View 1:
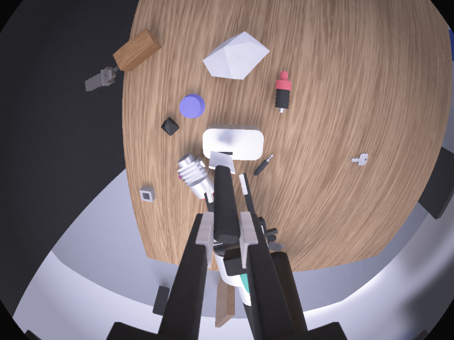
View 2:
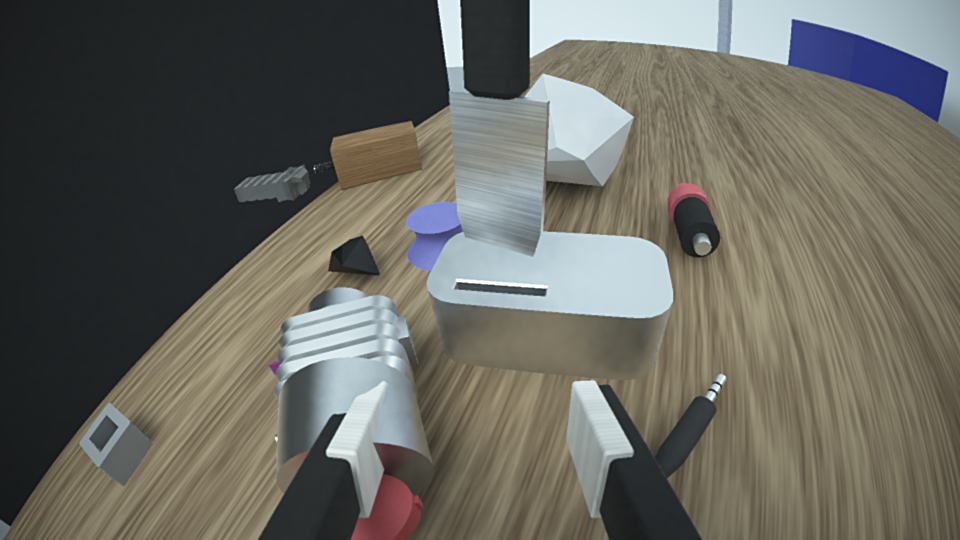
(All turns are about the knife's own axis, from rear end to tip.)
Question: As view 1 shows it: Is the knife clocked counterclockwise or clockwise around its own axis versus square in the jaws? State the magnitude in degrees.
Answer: 16.8° clockwise
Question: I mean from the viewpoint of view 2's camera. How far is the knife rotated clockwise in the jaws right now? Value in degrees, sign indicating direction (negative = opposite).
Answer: 16.8
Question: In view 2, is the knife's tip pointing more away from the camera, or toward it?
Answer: away
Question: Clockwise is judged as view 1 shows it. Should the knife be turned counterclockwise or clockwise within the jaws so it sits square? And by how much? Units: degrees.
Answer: 16.8° counterclockwise
